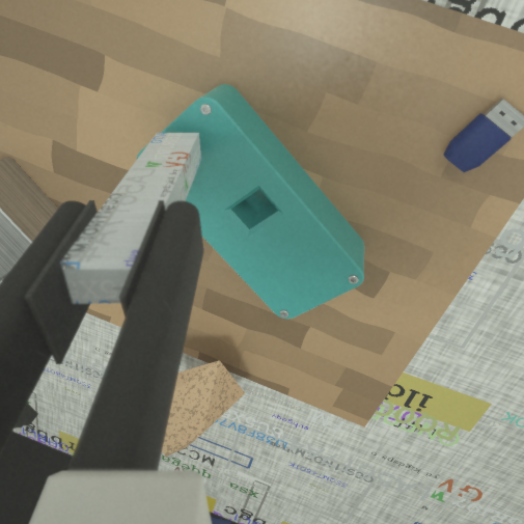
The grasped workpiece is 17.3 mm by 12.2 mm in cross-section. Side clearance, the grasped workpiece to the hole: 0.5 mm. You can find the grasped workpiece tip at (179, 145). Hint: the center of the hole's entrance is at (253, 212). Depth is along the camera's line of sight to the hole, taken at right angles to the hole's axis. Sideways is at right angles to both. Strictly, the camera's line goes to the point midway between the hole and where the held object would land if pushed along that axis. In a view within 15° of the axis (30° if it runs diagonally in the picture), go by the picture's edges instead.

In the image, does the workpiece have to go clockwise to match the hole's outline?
No.
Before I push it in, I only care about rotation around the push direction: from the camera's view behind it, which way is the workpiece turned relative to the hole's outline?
Clockwise
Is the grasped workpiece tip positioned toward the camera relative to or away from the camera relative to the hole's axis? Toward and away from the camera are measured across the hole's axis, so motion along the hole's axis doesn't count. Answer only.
toward
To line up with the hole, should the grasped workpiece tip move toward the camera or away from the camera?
away
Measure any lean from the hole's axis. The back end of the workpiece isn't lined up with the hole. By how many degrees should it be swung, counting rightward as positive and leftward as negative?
-11°
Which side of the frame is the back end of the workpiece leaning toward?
Right
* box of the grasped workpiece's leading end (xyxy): [160, 134, 199, 156]
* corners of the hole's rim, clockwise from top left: (229, 211), (258, 191), (277, 212), (248, 231)
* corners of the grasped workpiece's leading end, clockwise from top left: (160, 134), (197, 134), (199, 156), (163, 156)
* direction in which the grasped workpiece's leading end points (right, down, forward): [0.00, -0.43, 0.90]
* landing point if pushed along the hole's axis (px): (184, 141)
